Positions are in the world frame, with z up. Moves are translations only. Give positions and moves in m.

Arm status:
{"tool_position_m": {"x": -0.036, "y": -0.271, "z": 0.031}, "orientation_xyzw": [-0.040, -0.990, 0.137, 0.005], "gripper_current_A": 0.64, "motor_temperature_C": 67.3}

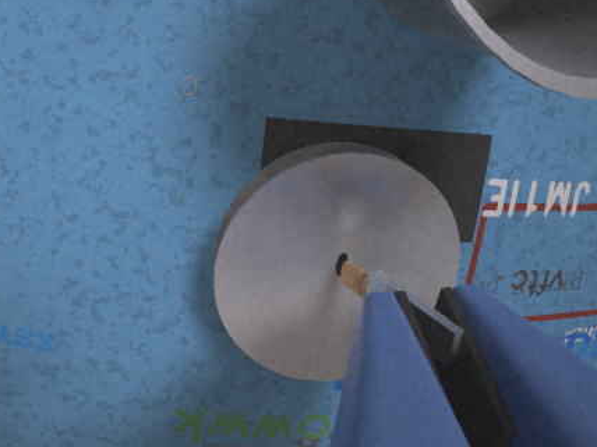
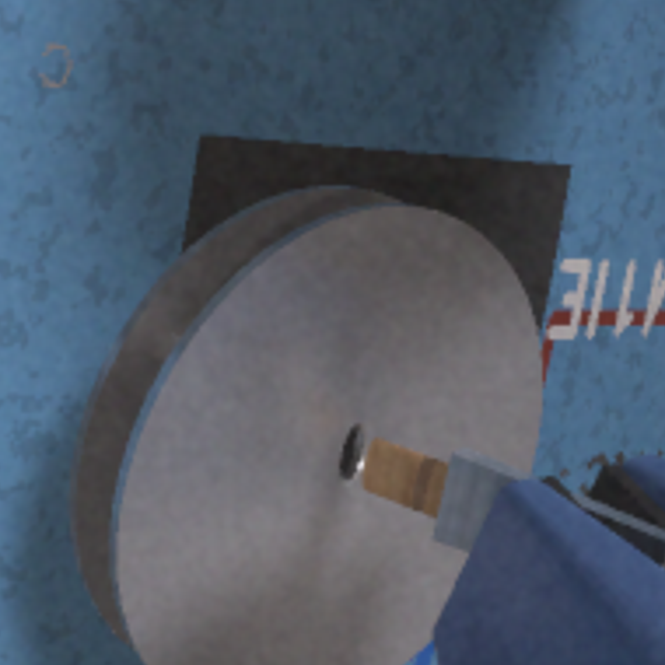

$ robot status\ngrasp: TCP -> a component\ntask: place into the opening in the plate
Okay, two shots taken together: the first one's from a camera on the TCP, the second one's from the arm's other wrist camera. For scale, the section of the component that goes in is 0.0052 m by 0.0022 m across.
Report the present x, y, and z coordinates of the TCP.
{"x": -0.036, "y": -0.271, "z": 0.031}

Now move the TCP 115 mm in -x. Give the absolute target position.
{"x": -0.151, "y": -0.271, "z": 0.031}
